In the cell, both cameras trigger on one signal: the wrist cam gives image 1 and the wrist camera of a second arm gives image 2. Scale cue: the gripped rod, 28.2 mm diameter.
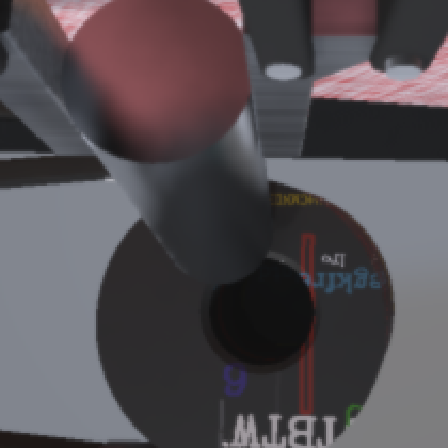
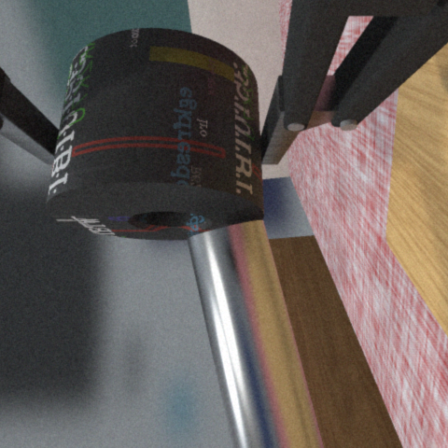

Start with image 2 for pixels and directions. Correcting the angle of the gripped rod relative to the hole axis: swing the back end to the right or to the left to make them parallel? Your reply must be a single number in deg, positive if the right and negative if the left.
-14

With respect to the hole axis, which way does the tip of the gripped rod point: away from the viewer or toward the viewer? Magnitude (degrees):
Toward, 8°

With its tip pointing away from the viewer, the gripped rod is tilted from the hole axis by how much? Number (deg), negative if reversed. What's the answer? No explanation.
-8

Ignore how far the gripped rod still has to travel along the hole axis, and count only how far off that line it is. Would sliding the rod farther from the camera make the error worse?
No

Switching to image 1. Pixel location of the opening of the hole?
[259, 312]

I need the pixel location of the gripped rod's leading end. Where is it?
[219, 230]

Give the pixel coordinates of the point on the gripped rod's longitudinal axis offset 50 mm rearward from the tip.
[196, 172]

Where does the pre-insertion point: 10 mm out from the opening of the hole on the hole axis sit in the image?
[251, 315]

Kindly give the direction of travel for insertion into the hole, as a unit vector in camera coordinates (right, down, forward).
[0.12, 0.06, 0.99]

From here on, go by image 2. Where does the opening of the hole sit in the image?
[170, 223]

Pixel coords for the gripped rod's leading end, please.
[225, 230]

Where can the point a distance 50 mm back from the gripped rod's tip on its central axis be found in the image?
[261, 377]

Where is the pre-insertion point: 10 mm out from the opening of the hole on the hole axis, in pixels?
[168, 248]

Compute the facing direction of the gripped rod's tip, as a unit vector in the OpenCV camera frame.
[-0.23, -0.95, 0.21]

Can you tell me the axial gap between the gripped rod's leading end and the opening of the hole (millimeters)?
5.2 mm

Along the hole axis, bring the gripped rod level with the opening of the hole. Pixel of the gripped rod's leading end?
[225, 216]

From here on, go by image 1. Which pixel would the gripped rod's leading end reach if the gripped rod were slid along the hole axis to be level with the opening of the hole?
[224, 230]

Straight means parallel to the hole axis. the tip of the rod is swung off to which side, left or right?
left

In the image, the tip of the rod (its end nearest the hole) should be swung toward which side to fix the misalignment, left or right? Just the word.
right

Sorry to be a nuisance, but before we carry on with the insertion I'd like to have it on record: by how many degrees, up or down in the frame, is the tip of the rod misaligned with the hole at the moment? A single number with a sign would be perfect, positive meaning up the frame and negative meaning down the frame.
-13°
